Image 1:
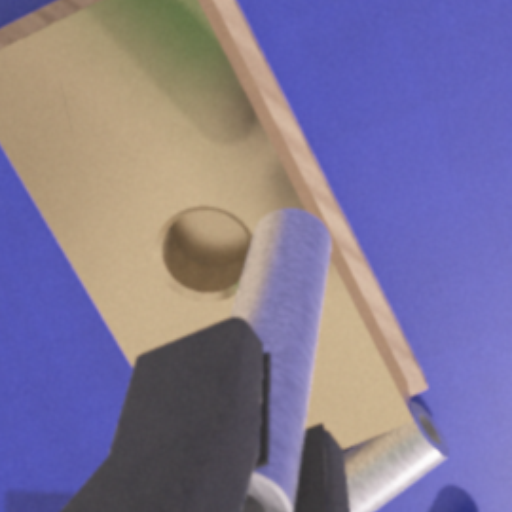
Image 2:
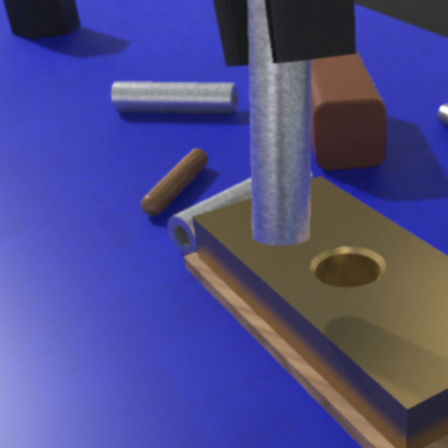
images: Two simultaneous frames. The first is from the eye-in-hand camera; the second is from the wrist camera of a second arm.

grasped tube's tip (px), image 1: [292, 241]
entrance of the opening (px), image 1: [205, 255]
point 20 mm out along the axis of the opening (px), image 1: [190, 302]
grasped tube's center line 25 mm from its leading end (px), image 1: [271, 338]
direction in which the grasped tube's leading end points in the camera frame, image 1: [0.09, -0.44, 0.89]
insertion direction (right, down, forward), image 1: [0.01, -0.26, 0.97]
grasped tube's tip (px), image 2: [281, 236]
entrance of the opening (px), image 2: [347, 266]
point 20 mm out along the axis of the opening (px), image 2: [346, 198]
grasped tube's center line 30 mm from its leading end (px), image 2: [280, 106]
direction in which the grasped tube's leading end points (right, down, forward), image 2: [-0.03, 0.92, 0.40]
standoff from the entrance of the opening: 0.017 m
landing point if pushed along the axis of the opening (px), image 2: [285, 293]
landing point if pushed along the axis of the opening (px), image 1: [295, 207]

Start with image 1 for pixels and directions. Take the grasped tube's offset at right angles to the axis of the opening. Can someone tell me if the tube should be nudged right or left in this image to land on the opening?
It should be nudged left.

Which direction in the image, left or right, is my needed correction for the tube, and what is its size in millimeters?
Left, 15 mm

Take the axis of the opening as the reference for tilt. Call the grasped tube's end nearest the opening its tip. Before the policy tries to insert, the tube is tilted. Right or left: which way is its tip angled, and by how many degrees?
Right, 2.4 degrees

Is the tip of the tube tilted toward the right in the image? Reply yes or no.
yes

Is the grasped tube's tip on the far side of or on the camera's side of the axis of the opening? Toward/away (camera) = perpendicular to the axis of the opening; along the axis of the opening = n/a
camera's side

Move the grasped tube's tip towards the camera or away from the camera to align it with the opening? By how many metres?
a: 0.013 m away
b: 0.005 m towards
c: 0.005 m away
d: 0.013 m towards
a

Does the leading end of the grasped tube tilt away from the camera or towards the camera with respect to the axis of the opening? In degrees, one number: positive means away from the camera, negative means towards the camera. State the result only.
-12.2
